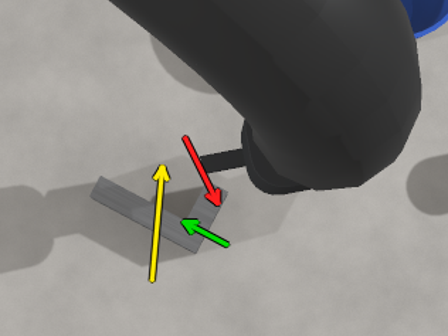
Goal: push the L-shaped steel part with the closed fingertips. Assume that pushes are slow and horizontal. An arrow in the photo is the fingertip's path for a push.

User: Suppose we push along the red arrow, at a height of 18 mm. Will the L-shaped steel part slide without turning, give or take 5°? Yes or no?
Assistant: No
